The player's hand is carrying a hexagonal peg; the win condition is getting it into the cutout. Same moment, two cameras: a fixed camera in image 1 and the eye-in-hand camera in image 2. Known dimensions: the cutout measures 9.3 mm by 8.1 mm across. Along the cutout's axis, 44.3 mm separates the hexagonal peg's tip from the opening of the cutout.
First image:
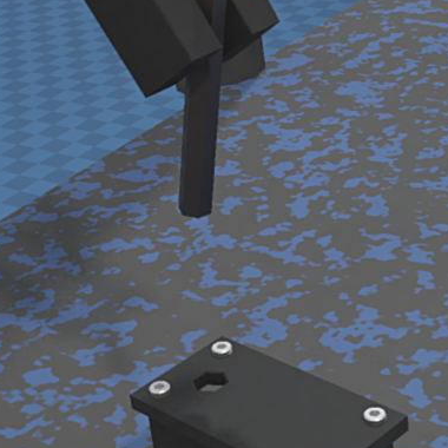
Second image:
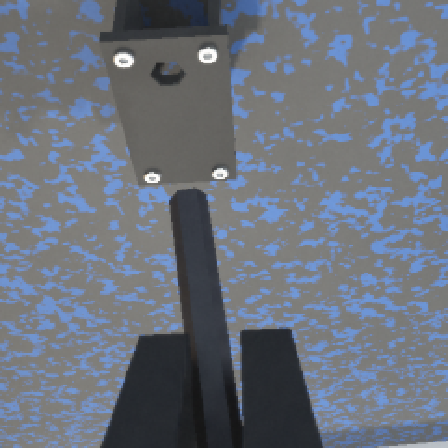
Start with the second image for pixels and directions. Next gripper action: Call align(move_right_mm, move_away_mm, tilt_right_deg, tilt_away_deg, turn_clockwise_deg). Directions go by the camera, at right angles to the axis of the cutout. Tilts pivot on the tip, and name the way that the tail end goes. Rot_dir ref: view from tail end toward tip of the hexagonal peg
align(-5.8, 5.2, -8, -7, 0)
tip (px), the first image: (194, 210)
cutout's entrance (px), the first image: (210, 380)
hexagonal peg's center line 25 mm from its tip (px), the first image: (200, 117)
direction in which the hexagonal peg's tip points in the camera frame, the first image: [-0.07, 0.90, 0.42]
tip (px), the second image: (187, 196)
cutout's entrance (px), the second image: (168, 74)
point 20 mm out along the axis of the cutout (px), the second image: (165, 128)
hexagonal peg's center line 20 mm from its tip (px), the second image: (199, 282)
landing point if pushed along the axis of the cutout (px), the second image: (189, 60)
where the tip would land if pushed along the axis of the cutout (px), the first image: (215, 363)
